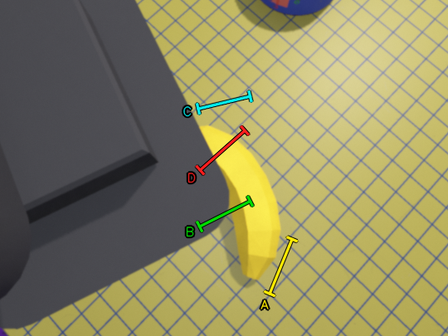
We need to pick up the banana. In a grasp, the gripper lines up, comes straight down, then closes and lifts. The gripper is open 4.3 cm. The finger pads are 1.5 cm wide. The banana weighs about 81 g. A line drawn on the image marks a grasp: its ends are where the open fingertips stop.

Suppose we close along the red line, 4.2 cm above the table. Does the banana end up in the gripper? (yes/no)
no
